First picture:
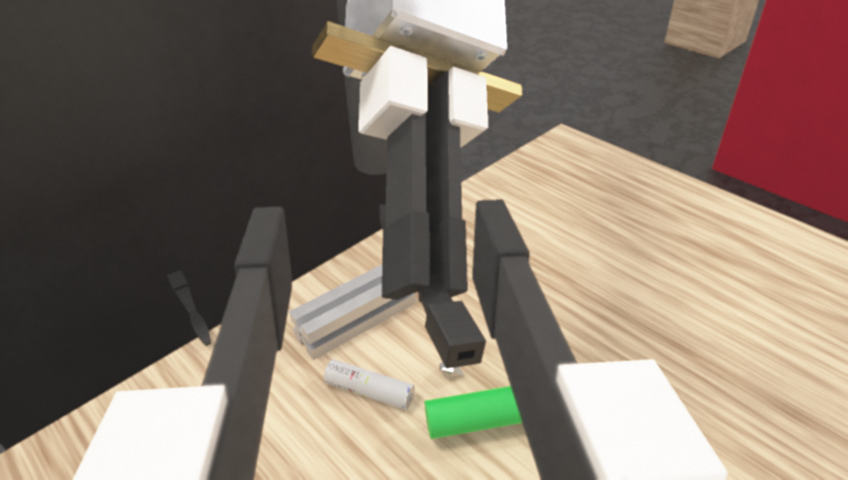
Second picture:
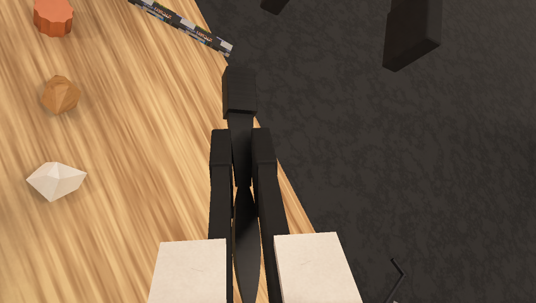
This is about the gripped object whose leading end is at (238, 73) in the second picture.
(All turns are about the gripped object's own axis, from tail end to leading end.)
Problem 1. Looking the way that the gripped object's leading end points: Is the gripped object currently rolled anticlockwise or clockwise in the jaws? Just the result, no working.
Clockwise
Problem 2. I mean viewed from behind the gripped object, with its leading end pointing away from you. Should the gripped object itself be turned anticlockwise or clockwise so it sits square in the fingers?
Anticlockwise
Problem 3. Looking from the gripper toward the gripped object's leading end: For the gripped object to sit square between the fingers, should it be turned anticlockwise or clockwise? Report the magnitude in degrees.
15 degrees anticlockwise
